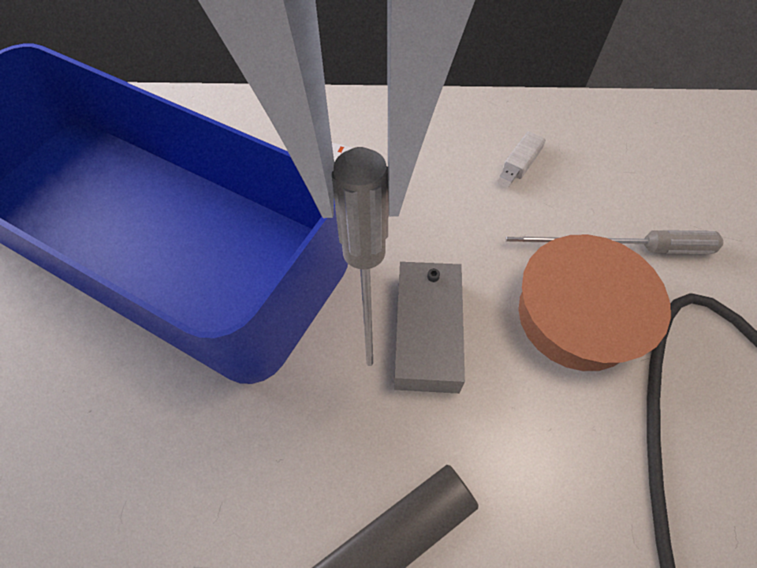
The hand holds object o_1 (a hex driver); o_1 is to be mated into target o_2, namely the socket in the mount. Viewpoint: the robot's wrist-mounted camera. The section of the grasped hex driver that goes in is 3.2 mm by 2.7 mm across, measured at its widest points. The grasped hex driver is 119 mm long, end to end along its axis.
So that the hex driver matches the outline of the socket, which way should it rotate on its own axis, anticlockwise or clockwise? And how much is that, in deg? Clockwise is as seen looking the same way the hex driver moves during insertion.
Hard to tell from this view: somewhere between 38° clockwise and 6° anticlockwise. A closer look or another angle would help.
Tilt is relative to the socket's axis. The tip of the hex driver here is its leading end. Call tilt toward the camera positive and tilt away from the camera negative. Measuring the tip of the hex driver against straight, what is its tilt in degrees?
+4°
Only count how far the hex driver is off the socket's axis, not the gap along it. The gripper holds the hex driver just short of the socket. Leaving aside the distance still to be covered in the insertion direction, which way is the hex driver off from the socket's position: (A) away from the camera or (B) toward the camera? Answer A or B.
B
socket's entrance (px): (433, 273)
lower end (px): (369, 363)
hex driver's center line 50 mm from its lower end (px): (367, 306)
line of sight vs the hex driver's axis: 23°
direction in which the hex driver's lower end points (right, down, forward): [0.01, 0.55, 0.84]
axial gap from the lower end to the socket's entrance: 13.2 mm
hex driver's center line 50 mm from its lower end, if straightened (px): (365, 315)
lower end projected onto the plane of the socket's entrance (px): (370, 373)
